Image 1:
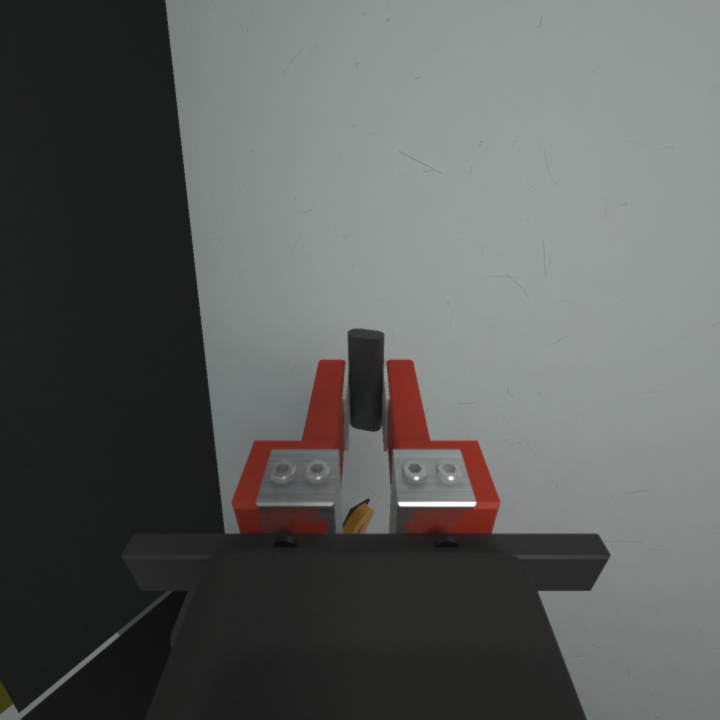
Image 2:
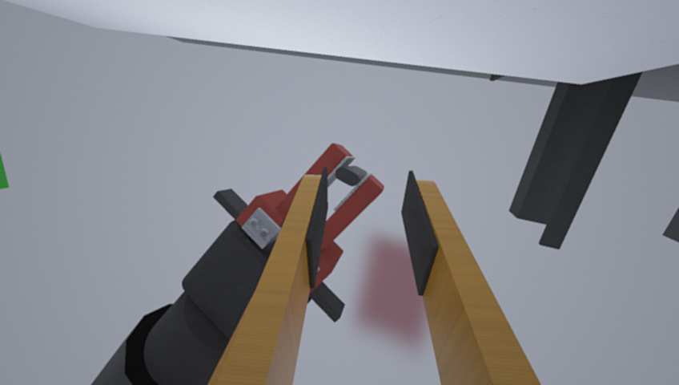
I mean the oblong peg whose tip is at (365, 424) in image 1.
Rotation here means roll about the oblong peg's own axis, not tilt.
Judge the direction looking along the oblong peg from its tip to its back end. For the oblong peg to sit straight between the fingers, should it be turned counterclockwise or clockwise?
clockwise

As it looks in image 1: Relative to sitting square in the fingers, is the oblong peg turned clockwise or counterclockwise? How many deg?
17° clockwise

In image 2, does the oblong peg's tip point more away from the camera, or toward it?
toward

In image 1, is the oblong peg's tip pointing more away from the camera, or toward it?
away

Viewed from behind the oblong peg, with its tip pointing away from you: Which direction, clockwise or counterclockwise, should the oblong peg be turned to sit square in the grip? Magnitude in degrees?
17° counterclockwise

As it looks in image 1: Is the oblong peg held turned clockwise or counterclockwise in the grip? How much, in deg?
17° clockwise
